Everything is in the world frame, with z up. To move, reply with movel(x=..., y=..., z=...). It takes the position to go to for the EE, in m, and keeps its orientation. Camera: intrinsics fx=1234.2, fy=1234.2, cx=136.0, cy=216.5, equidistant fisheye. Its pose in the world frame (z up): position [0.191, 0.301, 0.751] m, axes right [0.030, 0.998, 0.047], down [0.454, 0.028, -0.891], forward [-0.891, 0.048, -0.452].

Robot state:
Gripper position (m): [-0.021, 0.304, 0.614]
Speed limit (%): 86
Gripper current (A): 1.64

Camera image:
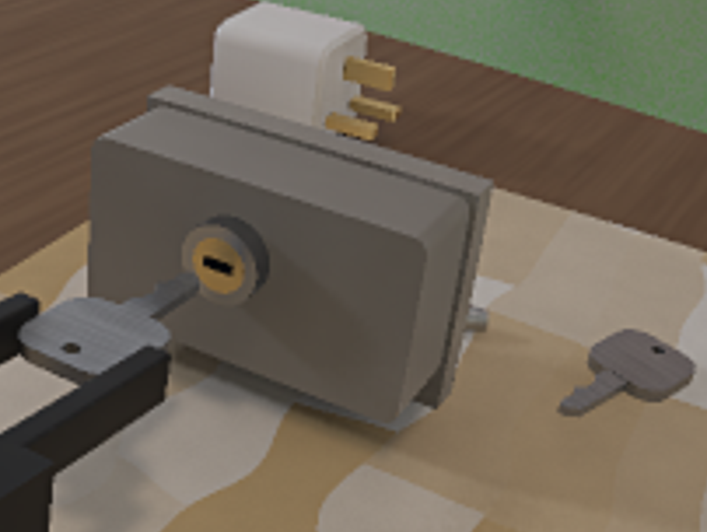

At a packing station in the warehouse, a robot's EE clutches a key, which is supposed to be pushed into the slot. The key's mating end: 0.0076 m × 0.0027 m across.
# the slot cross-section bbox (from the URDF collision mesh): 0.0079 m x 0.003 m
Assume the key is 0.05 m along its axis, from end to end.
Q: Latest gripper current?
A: 1.64 A
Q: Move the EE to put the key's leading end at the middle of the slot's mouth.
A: movel(x=-0.023, y=0.310, z=0.616)
